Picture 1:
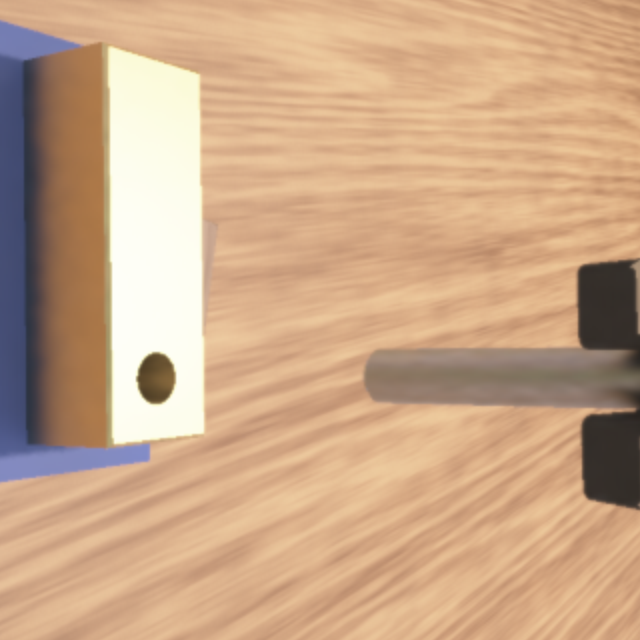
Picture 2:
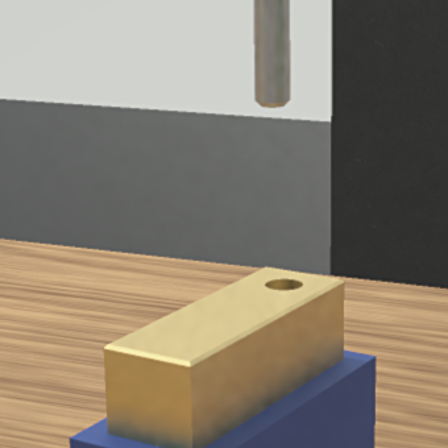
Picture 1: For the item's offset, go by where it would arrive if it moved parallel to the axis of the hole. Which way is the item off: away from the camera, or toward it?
away

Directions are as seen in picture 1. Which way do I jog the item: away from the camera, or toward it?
toward

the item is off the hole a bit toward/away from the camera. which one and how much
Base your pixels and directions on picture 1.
away, 2 mm
